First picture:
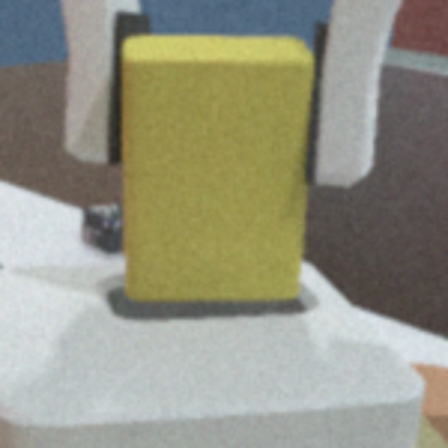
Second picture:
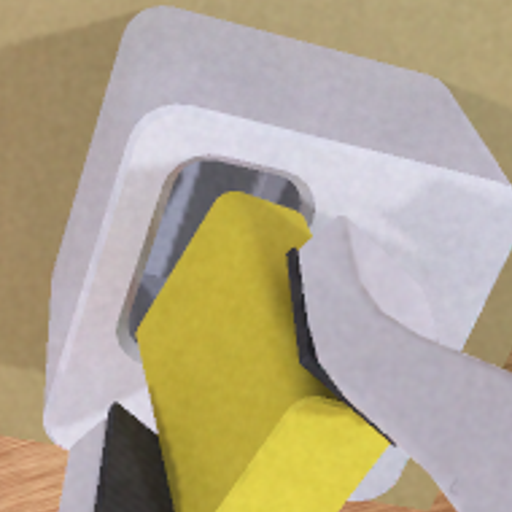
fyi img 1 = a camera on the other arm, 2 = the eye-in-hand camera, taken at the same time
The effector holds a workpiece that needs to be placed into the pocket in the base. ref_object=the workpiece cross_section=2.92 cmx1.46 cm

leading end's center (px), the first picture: [211, 281]
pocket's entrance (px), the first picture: [206, 293]
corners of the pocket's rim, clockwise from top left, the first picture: [102, 277], [283, 271], [317, 309], [118, 318]
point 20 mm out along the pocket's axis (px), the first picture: [212, 180]
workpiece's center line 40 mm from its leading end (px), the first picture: [216, 53]
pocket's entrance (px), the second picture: [213, 272]
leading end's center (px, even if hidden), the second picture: [219, 278]
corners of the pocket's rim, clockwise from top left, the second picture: [184, 158], [313, 188], [239, 374], [119, 350]
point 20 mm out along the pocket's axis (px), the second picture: [227, 355]
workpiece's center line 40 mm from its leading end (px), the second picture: [289, 492]
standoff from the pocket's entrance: 0.2 cm
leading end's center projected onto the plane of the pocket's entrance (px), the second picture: [217, 269]
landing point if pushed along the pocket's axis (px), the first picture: [210, 293]
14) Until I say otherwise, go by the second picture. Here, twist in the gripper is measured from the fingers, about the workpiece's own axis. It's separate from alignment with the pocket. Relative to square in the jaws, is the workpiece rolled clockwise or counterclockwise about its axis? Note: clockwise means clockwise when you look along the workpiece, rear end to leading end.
counterclockwise
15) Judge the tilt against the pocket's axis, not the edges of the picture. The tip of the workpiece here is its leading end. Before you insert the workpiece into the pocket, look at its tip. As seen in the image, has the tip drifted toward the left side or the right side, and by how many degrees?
The left side, 5.5 degrees
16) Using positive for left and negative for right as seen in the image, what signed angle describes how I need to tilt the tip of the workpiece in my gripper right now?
-5.5°
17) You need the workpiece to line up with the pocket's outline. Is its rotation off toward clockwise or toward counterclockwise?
It's off toward clockwise.
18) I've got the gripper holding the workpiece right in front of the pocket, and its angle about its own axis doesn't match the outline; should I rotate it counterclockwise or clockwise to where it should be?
Rotate it 10.4° counterclockwise.
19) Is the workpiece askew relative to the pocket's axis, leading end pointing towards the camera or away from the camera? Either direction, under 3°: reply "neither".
towards
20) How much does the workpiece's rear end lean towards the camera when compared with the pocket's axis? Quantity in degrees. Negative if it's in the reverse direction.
-6.3
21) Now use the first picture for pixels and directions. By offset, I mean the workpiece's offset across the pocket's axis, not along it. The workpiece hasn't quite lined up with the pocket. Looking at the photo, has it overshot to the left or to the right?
It has overshot to the right.
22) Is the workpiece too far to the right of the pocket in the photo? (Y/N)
Y
